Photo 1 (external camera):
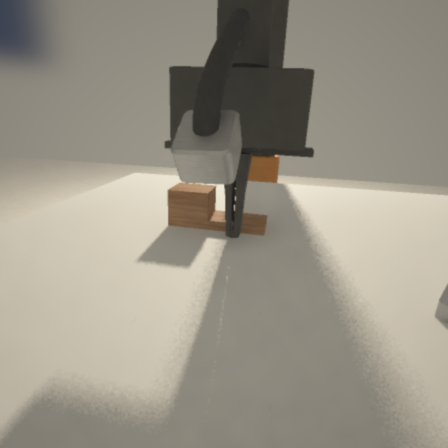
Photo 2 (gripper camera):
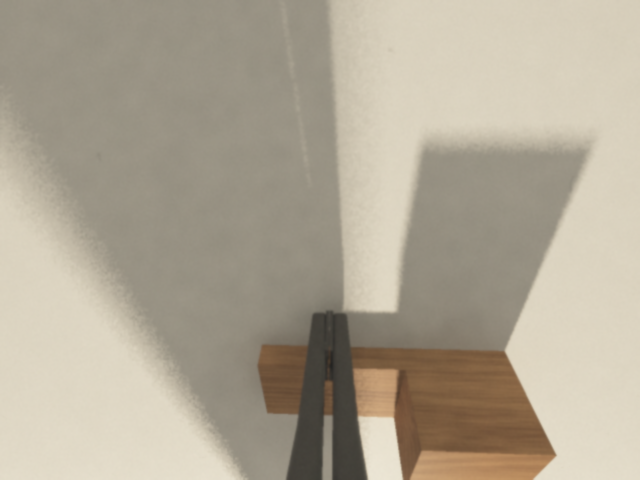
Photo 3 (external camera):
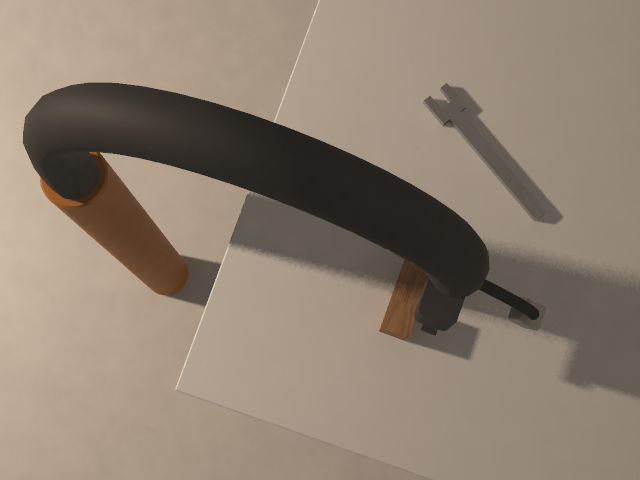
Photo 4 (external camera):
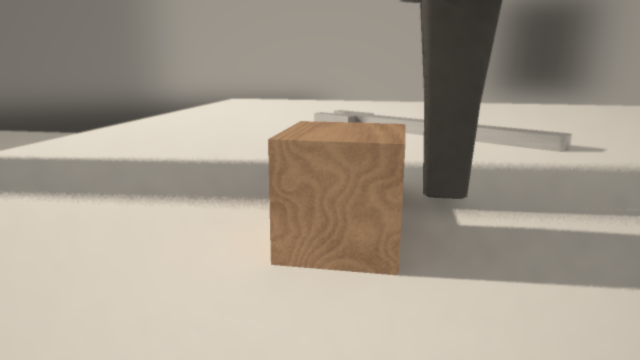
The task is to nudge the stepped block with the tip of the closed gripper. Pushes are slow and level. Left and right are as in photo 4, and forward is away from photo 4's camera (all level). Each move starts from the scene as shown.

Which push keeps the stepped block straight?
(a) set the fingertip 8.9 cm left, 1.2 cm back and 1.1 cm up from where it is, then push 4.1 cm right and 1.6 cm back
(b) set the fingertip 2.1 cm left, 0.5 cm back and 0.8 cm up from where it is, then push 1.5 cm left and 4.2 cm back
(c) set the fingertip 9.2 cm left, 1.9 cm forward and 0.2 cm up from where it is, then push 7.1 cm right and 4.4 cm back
(a)

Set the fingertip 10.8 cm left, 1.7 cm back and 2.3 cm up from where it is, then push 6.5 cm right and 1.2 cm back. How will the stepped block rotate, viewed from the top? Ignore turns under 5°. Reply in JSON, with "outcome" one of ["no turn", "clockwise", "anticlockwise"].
{"outcome": "no turn"}

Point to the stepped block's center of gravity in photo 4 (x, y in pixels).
[348, 189]

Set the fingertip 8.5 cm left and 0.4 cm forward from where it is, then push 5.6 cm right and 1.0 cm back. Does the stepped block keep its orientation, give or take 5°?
No.

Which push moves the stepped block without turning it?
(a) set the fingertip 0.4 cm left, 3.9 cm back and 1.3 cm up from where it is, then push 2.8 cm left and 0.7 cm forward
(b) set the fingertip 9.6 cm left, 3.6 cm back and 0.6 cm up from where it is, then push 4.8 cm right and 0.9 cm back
(a)

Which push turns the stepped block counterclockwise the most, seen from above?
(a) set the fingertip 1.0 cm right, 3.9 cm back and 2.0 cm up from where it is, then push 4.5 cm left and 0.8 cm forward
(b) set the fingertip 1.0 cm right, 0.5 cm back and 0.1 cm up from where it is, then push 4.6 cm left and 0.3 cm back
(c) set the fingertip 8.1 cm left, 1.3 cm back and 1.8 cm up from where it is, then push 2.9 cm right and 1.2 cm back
(b)

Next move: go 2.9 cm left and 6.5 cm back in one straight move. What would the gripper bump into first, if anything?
The stepped block

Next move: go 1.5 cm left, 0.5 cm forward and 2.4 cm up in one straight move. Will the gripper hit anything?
No.
